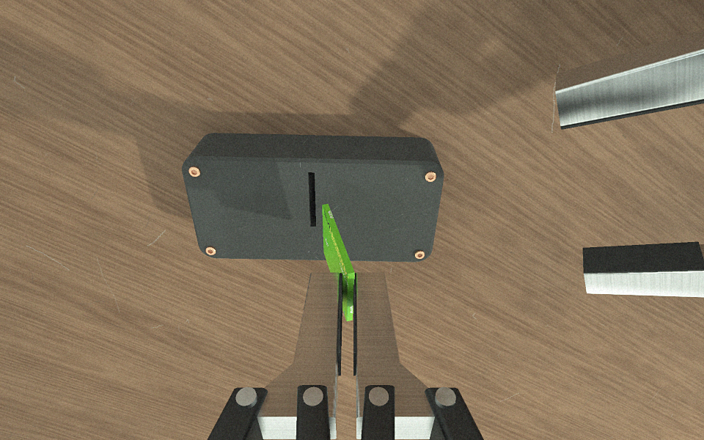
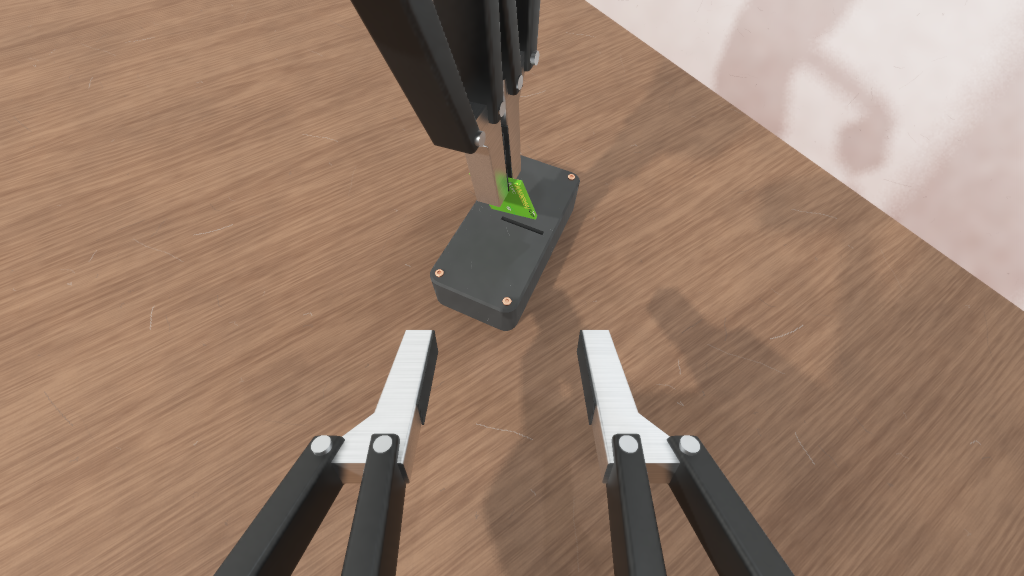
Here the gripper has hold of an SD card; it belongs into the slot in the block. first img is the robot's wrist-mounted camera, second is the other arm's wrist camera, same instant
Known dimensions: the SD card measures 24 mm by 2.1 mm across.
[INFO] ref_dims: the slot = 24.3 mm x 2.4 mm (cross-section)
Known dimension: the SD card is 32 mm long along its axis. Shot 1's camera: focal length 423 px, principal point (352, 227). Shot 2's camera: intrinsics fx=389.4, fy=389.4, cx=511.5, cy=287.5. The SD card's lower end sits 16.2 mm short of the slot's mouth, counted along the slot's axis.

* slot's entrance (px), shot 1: (312, 200)
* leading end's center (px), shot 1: (325, 229)
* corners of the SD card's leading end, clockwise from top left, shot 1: (322, 204), (328, 203), (329, 251), (323, 252)
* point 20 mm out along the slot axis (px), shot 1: (307, 229)
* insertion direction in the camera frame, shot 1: [0.00, -0.56, 0.83]
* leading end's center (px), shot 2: (514, 212)
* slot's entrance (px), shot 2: (522, 225)
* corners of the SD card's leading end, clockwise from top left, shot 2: (493, 205), (537, 216), (535, 219), (491, 208)
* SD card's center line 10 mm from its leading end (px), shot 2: (508, 202)
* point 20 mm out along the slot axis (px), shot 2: (523, 200)
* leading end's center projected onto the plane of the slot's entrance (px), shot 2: (513, 232)
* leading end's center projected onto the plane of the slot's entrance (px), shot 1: (327, 206)
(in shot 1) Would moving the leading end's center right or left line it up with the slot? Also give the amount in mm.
left, 6 mm
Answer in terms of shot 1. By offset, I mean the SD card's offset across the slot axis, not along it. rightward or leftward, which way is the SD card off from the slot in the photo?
rightward
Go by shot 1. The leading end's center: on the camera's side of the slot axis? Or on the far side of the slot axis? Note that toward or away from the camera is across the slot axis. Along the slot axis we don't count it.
far side
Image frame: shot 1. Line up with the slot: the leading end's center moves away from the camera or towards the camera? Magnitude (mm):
towards, 1 mm
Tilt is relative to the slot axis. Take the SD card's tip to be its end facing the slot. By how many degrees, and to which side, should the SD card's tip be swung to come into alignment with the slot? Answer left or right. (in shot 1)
18 degrees, right
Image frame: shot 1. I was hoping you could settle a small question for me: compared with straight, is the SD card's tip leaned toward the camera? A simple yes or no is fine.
Yes
